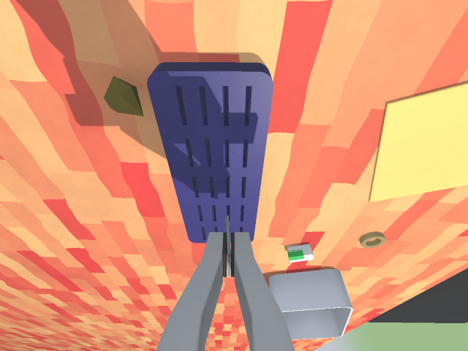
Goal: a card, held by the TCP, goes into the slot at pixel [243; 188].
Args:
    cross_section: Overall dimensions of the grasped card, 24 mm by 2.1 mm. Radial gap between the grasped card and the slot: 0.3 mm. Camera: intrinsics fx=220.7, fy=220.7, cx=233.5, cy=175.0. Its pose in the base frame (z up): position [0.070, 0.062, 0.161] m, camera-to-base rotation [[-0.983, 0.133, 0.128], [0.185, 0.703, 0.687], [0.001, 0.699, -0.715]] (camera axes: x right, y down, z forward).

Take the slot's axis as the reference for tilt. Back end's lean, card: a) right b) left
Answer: a
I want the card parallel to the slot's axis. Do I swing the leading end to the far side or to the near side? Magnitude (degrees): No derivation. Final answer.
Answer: near side, 15 degrees
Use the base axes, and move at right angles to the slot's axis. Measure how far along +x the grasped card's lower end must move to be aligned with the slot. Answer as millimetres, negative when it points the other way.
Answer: -14.5
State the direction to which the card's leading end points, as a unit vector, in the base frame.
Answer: [0.11, 0.25, -0.96]
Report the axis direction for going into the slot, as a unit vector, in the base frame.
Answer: [0.00, 0.00, -1.00]
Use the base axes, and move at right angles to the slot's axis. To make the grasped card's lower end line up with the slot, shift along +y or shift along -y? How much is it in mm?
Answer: -y, 9.3 mm
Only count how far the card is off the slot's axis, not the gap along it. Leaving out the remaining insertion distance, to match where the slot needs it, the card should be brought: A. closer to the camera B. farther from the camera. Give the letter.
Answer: A
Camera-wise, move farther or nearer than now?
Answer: Nearer
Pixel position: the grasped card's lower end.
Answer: [227, 227]
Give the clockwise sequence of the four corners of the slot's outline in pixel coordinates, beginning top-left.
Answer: [242, 177], [245, 177], [244, 197], [241, 197]
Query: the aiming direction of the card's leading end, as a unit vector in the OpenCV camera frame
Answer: [-0.06, -0.48, 0.87]
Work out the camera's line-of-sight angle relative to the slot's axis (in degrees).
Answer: 48 degrees
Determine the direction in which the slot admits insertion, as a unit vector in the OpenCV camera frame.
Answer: [0.00, -0.70, 0.71]
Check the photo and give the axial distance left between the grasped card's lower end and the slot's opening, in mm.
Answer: 29.2 mm
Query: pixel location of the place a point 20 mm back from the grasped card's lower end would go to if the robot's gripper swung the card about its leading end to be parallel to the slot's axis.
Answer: [227, 253]
